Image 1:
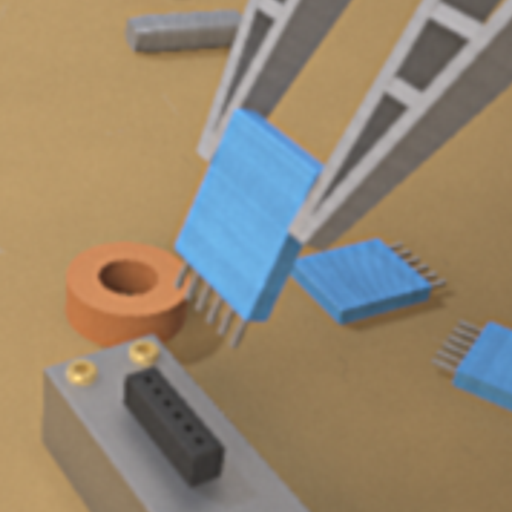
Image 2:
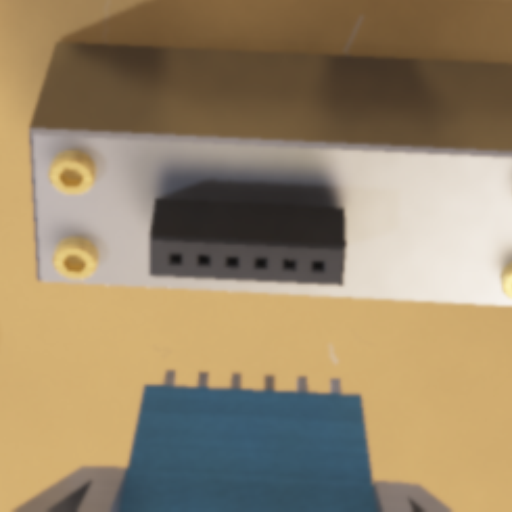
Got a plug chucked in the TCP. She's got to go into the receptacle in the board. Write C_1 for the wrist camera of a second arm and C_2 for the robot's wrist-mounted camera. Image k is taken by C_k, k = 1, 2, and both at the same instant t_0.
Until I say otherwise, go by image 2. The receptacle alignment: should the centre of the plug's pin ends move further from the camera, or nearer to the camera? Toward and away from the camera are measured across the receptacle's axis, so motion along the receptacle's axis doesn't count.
further
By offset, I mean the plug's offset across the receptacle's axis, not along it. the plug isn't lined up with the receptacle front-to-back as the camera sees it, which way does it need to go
back, away from the camera
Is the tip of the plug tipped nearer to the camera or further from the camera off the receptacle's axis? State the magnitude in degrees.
further, 19.8°
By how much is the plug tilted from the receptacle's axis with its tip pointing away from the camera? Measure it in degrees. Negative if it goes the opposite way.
+19.8
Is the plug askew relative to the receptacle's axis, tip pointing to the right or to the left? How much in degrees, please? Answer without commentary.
left, 0.2°
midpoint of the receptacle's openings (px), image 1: (173, 408)
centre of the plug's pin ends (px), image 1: (204, 315)
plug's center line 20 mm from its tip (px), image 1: (251, 213)
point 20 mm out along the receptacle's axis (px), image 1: (183, 320)
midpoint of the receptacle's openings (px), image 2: (246, 263)
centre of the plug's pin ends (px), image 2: (252, 378)
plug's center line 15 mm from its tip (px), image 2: (250, 456)
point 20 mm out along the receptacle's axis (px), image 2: (239, 392)
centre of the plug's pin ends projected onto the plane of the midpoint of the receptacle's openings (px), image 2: (259, 243)
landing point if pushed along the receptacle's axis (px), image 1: (192, 408)
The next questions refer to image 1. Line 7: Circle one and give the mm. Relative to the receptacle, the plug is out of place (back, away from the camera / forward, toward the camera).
Back, away from the camera, 1 mm
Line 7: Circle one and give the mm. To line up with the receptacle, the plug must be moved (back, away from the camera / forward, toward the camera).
Forward, toward the camera, 1 mm
